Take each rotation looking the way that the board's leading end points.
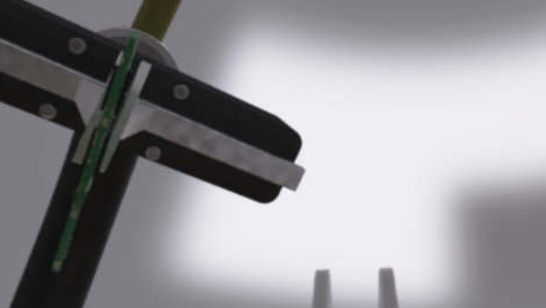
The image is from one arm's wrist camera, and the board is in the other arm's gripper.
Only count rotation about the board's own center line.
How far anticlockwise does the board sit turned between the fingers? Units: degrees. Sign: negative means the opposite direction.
-5
